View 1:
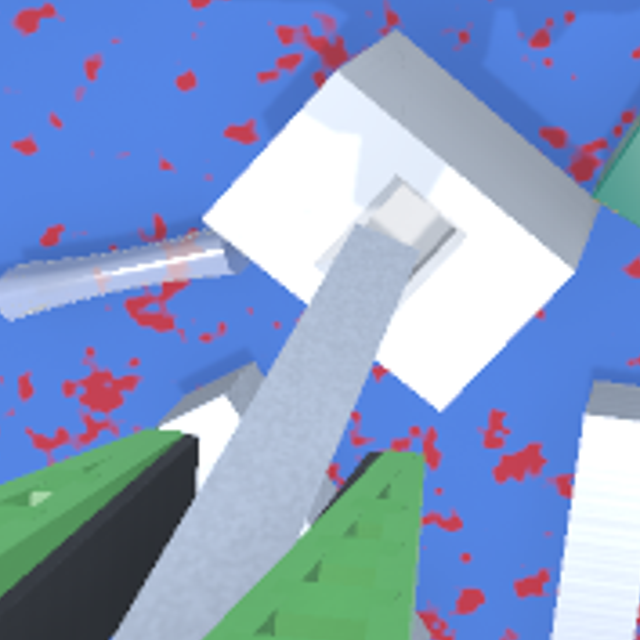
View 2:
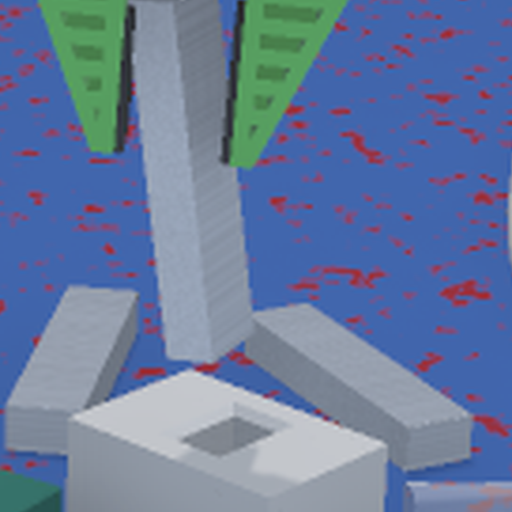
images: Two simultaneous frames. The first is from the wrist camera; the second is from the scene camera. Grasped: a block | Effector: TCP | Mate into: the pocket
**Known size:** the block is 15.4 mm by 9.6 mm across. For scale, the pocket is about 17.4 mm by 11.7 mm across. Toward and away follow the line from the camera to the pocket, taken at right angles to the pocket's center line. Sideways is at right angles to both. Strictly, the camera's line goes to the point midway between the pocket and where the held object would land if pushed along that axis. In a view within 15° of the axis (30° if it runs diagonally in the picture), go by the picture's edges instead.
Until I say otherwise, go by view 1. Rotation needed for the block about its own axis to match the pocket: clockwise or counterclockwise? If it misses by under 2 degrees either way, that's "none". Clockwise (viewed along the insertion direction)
clockwise
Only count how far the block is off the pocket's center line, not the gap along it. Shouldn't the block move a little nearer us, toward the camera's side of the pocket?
No
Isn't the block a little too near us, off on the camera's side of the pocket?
Yes
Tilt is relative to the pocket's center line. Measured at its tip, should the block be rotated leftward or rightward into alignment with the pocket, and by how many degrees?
Rightward, 7°
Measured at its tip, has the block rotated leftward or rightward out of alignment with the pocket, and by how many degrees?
Leftward, 7°
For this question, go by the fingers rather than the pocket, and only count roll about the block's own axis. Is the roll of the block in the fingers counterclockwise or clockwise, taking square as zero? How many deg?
27 degrees clockwise
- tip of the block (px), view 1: (362, 282)
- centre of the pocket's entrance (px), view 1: (391, 250)
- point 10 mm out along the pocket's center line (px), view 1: (364, 283)
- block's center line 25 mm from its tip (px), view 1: (300, 404)
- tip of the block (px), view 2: (210, 345)
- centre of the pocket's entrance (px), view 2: (226, 429)
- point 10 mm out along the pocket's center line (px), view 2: (228, 379)
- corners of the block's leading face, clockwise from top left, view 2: (166, 358), (209, 328), (254, 333), (212, 363)
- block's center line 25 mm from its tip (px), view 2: (196, 216)
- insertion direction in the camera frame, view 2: [-0.07, 0.94, 0.33]
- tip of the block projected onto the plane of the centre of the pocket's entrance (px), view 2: (207, 440)
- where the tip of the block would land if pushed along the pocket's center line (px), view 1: (412, 218)
